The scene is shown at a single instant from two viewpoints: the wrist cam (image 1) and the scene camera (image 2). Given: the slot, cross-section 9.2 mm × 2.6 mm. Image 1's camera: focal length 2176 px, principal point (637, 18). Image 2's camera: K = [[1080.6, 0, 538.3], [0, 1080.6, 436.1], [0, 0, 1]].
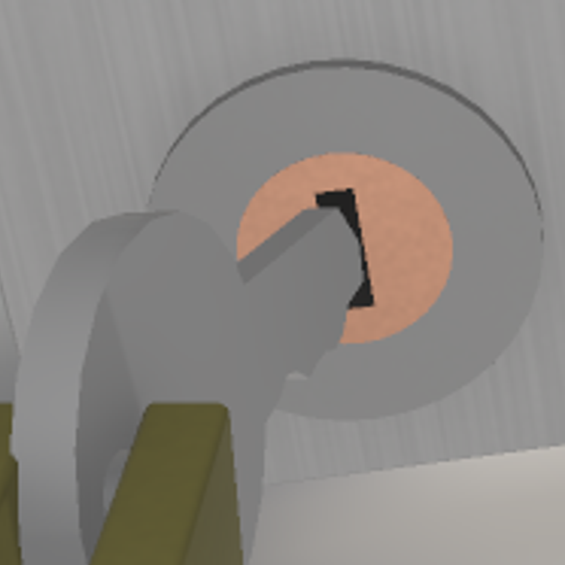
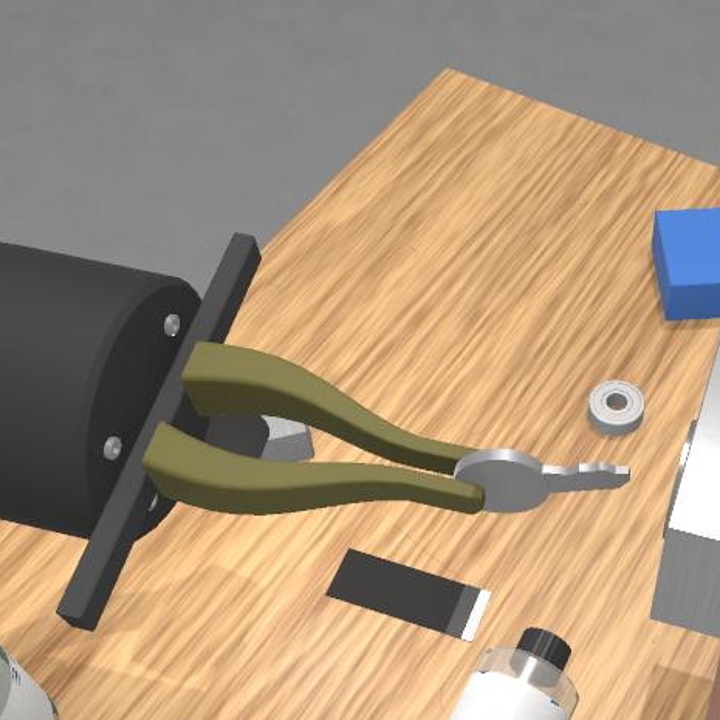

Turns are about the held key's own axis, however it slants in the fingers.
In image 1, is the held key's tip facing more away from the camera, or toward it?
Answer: away
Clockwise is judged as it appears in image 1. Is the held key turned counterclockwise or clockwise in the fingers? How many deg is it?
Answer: 5° counterclockwise
